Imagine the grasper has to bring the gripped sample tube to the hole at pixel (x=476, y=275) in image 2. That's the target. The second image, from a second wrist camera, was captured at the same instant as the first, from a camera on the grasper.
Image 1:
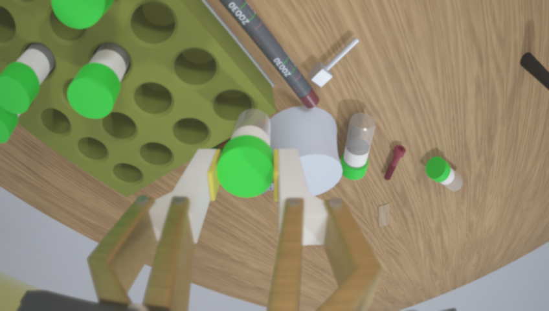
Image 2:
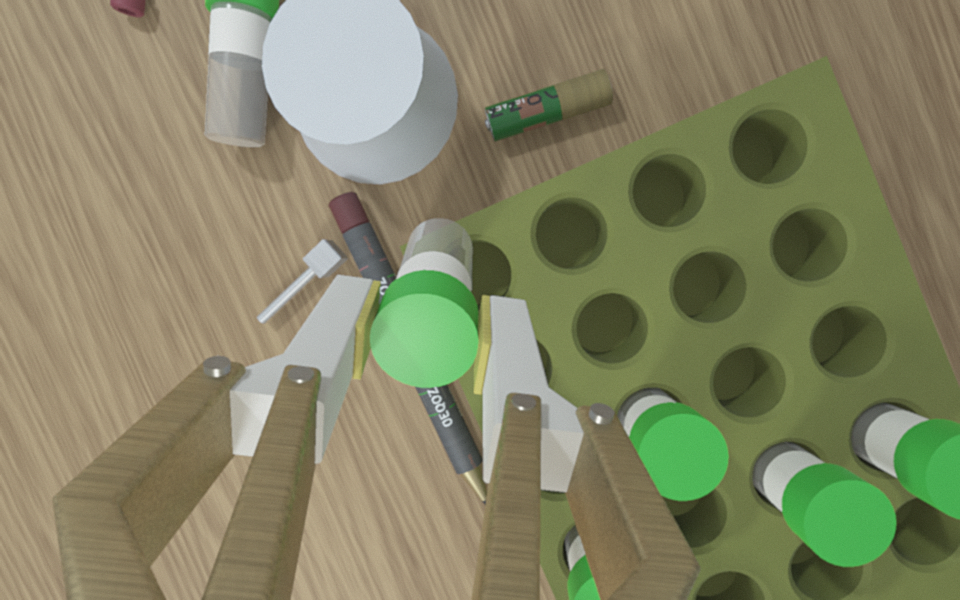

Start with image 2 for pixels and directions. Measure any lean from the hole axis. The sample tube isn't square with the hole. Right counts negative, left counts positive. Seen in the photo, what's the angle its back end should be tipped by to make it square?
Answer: 3°

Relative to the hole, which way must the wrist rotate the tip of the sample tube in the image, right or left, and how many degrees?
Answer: Right, 3 degrees

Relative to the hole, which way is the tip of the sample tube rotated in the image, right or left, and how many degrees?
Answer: Left, 3 degrees

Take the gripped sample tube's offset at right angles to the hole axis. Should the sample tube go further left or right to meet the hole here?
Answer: right

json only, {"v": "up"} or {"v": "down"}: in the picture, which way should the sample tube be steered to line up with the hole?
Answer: {"v": "down"}

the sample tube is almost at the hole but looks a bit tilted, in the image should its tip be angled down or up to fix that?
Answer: its tip should be angled down.
